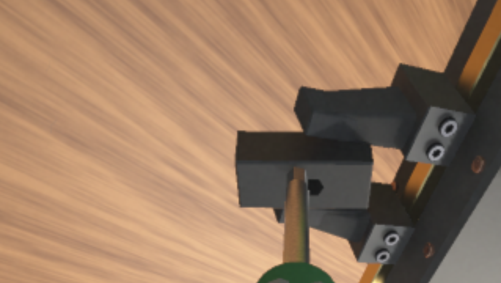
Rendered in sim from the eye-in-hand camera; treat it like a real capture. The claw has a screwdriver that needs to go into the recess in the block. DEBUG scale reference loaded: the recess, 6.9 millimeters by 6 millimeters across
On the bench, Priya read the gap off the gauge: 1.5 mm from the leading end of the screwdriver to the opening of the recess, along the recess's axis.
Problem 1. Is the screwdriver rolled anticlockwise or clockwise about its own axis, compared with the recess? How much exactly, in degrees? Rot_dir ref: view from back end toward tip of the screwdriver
Clockwise, 12.8 degrees

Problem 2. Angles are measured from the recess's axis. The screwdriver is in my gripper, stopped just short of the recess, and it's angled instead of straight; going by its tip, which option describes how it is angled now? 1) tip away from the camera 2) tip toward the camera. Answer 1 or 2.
1

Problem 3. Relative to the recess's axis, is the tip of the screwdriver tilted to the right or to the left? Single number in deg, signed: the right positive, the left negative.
+0.1

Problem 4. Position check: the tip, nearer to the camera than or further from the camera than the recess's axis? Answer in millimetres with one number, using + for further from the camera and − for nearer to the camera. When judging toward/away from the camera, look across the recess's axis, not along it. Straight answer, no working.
-5.1

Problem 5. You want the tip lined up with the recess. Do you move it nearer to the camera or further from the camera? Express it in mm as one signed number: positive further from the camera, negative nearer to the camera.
+5.1
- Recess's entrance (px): (313, 187)
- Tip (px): (297, 176)
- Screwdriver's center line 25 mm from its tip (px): (296, 213)
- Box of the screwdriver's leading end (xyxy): [287, 166, 307, 185]
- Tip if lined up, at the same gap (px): (313, 190)
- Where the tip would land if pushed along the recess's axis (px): (297, 173)
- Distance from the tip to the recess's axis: 6.9 mm
